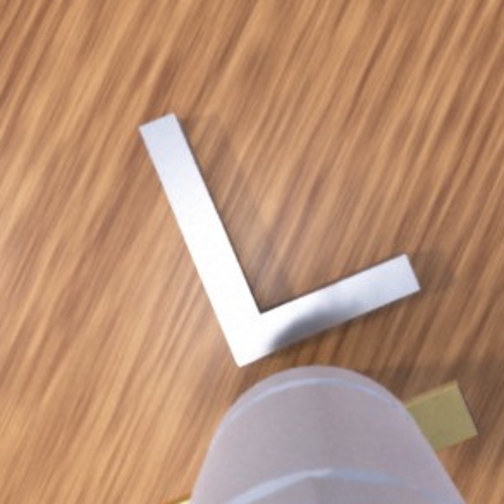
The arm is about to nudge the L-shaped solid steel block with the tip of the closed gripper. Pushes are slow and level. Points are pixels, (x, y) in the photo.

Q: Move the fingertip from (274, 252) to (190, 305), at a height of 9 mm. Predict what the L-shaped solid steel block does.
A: It slides along with almost no turn.

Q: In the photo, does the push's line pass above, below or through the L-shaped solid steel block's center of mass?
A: Through it

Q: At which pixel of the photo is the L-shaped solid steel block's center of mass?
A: (257, 261)

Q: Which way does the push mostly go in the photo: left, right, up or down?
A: left
